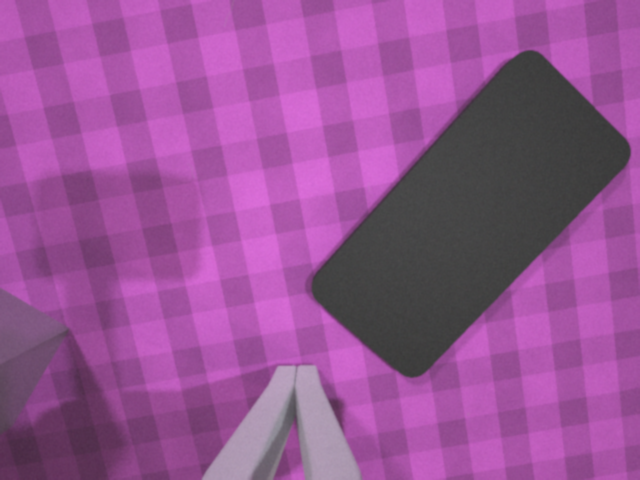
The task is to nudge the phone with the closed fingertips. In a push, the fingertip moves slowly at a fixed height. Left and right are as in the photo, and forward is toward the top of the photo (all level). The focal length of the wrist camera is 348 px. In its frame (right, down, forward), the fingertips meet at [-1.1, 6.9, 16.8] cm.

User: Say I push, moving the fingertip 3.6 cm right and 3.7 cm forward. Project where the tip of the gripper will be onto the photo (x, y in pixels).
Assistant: [372, 308]

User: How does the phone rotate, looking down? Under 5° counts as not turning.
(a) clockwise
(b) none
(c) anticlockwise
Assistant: b
